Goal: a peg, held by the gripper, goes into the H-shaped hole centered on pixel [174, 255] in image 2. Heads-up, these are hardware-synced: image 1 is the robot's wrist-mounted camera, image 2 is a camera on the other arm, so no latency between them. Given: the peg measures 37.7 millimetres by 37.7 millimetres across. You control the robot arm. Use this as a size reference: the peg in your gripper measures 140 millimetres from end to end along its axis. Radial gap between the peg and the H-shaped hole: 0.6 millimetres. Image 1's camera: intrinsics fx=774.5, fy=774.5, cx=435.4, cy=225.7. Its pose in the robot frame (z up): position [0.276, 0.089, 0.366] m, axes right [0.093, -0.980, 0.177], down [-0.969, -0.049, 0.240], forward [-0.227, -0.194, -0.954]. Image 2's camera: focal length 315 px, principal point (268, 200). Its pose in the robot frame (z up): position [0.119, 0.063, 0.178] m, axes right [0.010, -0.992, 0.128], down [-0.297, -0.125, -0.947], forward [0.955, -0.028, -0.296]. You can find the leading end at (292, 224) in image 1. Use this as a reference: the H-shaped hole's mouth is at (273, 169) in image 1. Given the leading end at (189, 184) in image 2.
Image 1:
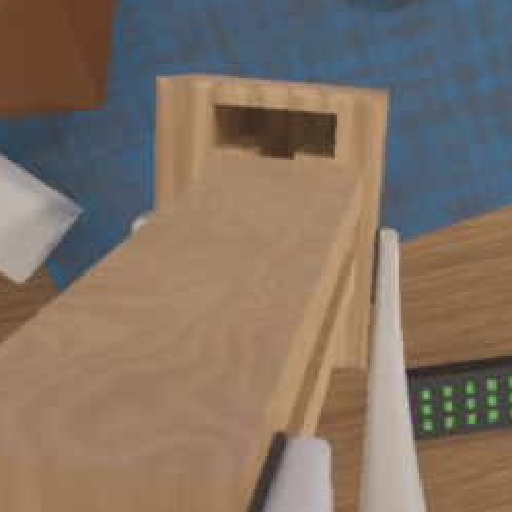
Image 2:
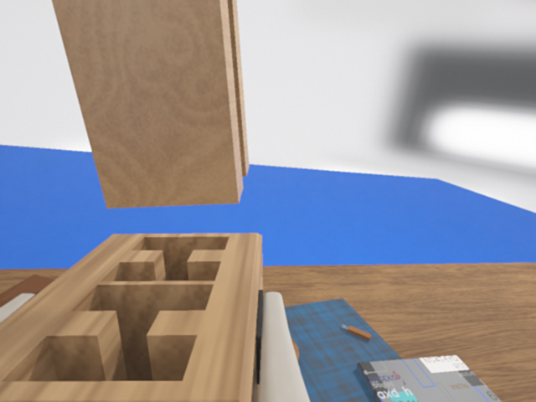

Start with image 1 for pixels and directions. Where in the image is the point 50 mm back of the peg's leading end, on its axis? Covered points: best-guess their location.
(251, 293)
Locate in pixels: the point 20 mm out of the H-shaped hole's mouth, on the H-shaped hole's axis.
(262, 178)
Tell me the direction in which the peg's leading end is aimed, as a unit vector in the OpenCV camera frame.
[0.01, -0.31, 0.95]
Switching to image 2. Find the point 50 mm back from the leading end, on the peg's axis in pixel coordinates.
(163, 13)
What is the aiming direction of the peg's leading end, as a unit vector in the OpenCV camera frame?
[0.05, 0.92, 0.38]
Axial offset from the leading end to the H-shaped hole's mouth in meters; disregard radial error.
0.0315 m
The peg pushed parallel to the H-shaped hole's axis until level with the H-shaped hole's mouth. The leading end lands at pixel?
(196, 268)
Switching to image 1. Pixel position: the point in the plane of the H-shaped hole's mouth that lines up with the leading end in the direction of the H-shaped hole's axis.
(305, 204)
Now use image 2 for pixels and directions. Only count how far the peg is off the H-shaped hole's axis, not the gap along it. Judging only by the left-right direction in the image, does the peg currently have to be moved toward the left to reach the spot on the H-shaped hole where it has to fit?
Yes
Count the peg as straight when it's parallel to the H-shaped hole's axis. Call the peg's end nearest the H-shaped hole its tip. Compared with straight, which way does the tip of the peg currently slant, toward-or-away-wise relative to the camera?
Away from the camera
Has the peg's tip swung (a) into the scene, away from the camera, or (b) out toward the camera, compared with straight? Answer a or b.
a
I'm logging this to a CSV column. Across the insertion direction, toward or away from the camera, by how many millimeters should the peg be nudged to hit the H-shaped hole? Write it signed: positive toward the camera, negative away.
-13.4
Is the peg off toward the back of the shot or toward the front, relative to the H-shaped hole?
Toward the front
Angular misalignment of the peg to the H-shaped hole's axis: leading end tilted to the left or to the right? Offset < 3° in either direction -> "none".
Right
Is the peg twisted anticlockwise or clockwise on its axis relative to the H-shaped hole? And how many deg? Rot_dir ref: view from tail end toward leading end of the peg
Clockwise, 1.1°
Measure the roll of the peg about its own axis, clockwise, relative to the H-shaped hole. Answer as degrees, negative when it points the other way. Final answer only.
1.1
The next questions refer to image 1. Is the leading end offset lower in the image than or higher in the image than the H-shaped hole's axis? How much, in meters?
Lower, 0.0116 m
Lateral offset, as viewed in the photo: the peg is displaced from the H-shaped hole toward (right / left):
Right
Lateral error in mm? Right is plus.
10.1 mm
